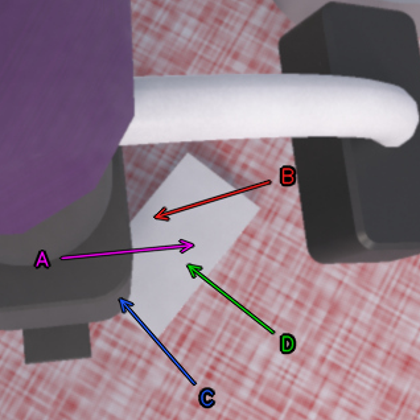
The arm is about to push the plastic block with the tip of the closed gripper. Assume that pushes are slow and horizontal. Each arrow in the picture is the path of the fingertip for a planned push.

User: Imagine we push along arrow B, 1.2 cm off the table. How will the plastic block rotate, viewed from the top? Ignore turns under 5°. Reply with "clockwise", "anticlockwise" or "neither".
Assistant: anticlockwise
